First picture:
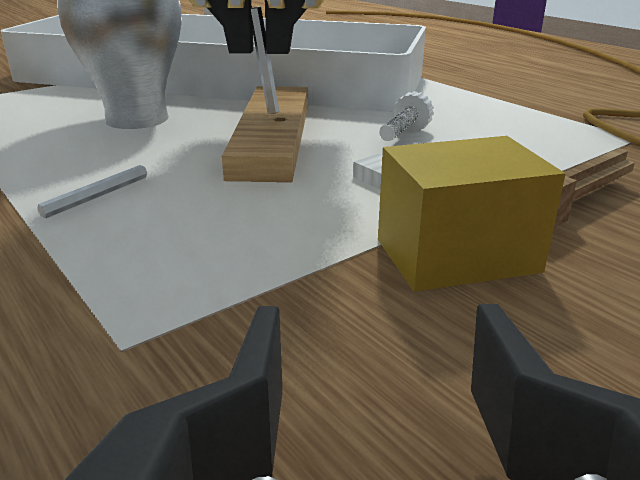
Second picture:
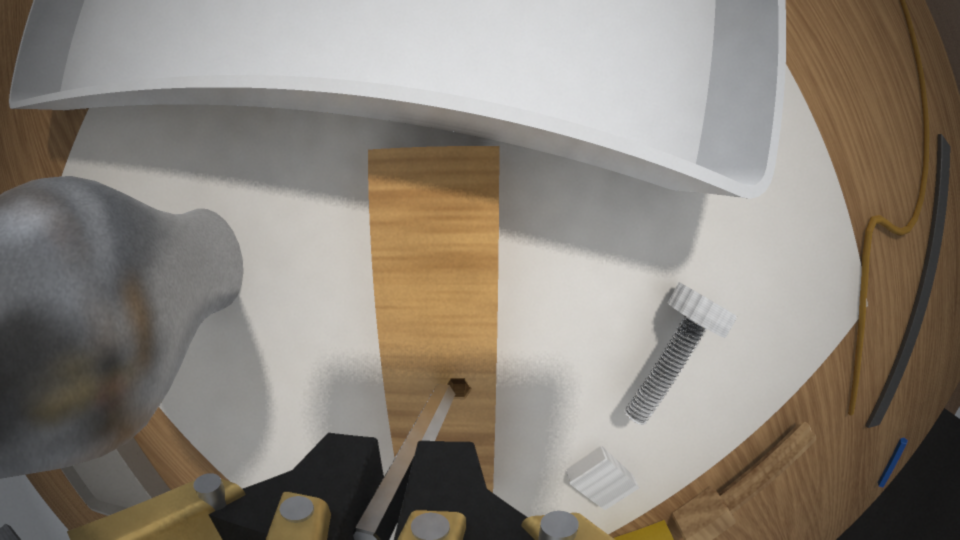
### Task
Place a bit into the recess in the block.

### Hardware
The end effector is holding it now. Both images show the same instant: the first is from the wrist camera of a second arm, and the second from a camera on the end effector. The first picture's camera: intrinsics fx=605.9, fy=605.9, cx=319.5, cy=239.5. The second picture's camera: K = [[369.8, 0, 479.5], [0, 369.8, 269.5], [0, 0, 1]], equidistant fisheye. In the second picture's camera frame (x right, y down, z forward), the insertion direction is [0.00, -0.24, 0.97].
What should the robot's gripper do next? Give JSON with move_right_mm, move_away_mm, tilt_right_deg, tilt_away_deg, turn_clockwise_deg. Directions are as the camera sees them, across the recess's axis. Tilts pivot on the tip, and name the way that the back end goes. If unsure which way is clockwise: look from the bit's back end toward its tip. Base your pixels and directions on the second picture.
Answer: {"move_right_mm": 3.2, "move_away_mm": 0.2, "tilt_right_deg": 9, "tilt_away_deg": 2, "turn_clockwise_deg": 0}

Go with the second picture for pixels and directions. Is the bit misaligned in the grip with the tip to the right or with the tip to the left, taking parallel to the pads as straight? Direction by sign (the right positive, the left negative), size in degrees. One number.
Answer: 8.6
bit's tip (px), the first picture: [273, 112]
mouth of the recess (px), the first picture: [280, 119]
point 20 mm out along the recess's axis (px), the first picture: [278, 76]
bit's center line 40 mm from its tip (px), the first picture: [257, 24]
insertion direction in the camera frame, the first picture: [0.00, 0.87, 0.49]
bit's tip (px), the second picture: [444, 392]
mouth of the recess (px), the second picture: [457, 388]
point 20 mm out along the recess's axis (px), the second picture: [452, 439]
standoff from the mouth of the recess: 2.9 mm
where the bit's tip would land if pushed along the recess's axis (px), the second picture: [445, 386]
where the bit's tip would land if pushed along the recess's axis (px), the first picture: [273, 118]
